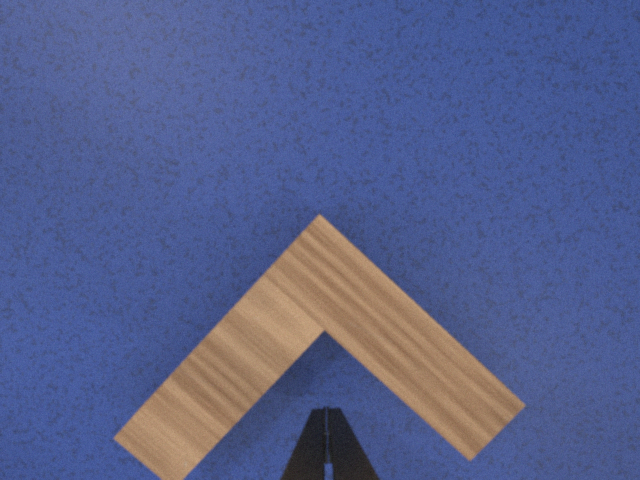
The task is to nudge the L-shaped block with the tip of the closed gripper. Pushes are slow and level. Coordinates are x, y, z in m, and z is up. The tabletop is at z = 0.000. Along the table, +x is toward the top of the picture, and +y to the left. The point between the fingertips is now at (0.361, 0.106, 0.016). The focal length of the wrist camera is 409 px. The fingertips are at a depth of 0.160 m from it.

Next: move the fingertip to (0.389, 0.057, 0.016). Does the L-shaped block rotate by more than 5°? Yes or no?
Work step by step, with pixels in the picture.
The push goes from (326, 419) to (455, 349).
In the picture, it goes mostly right.
The center of mass is at (316, 349). Projected to the push's height, it's at (316, 354).
The push's line passes below the center of mass.
Pushing right, below the center of mass, turns it counterclockwise.
Answer: Yes
